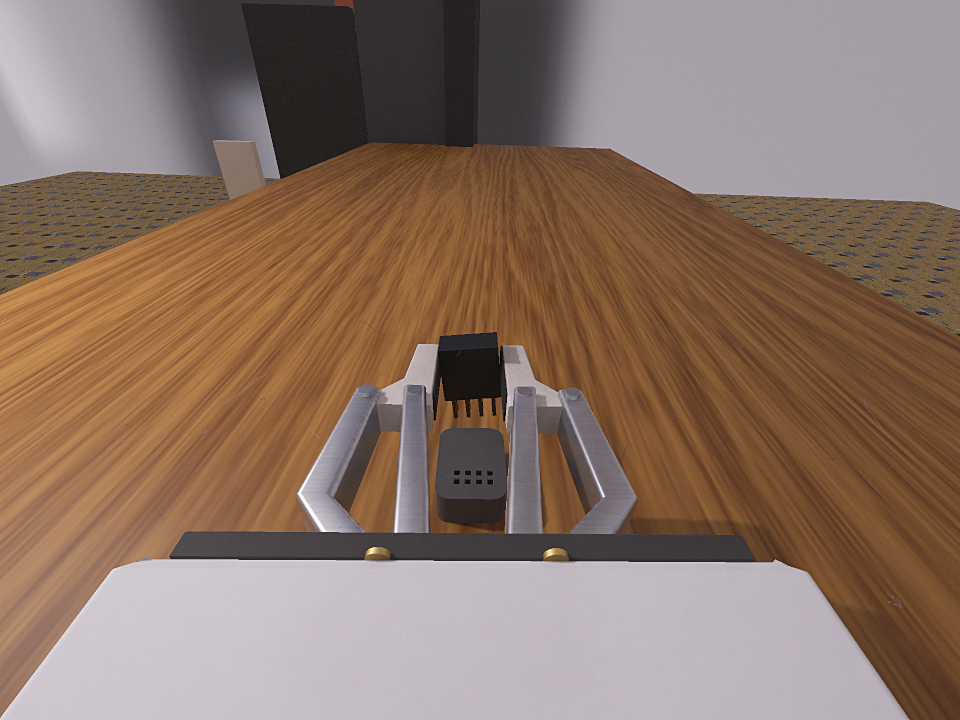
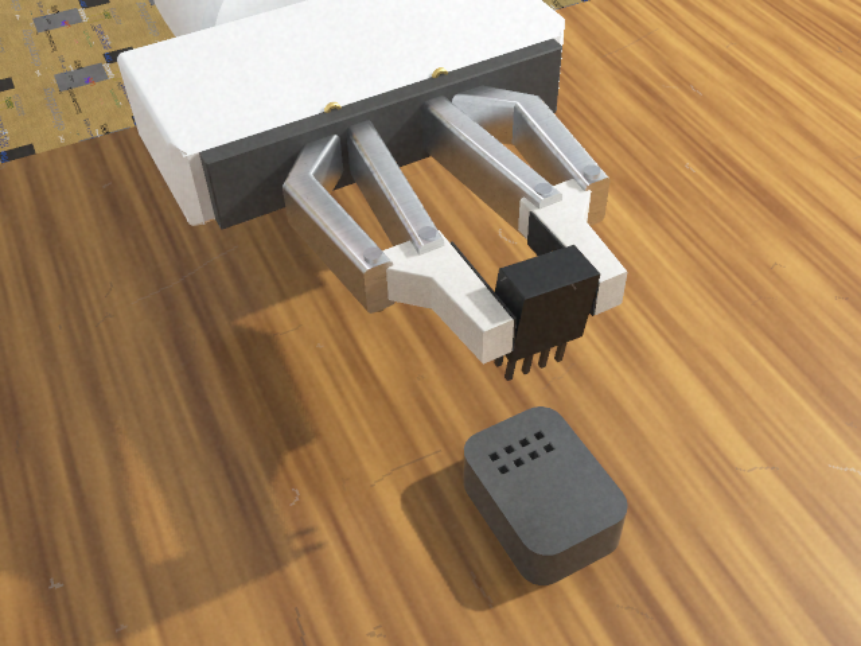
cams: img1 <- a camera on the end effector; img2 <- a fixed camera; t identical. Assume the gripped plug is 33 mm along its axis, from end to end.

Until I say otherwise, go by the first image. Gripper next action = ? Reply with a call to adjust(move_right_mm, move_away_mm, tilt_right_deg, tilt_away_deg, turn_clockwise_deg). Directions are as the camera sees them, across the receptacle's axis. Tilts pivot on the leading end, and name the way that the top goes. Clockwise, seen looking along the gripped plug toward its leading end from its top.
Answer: adjust(0.1, 0.4, 6, -2, 0)
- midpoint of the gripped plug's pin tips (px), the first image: x=475, y=411
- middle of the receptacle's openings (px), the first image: x=473, y=477
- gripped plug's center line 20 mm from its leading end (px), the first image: x=470, y=370
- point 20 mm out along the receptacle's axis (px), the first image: x=474, y=445
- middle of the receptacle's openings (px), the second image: x=521, y=451
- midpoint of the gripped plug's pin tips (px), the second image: x=528, y=361
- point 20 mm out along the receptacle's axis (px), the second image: x=524, y=409
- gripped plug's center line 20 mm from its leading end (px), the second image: x=541, y=307
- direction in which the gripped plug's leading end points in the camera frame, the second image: [-0.09, 0.68, 0.72]
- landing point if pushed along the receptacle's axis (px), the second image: x=520, y=450
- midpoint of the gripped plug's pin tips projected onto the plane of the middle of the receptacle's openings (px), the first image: x=473, y=477
